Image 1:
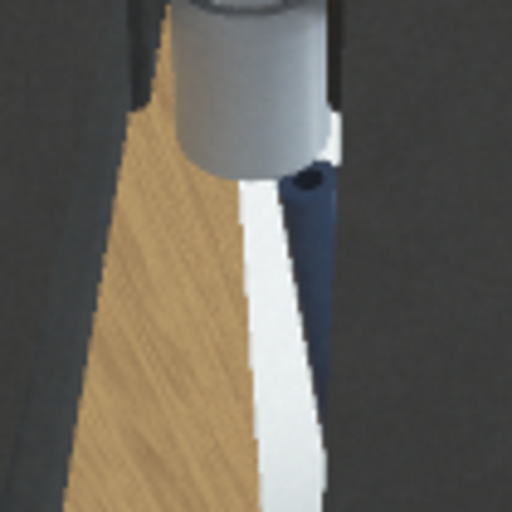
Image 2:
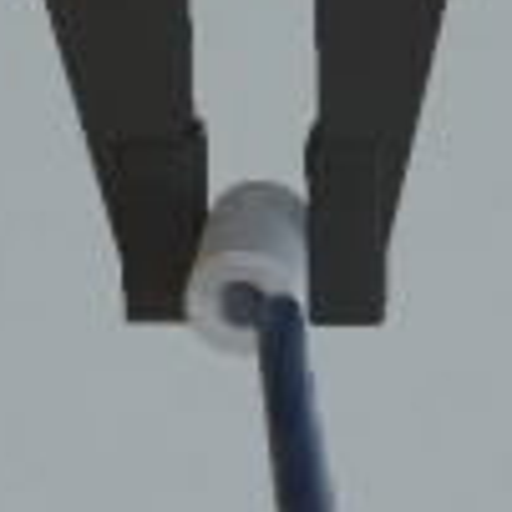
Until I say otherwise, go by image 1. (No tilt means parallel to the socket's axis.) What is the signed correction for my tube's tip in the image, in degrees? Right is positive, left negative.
7.1°
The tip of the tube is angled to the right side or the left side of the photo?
It is angled to the left side.
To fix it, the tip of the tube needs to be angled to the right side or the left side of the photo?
It needs to be angled to the right side.
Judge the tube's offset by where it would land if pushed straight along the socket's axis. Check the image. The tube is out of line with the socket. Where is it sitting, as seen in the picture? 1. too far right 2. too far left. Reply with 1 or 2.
1
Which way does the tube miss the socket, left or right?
right
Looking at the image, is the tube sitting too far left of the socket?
No
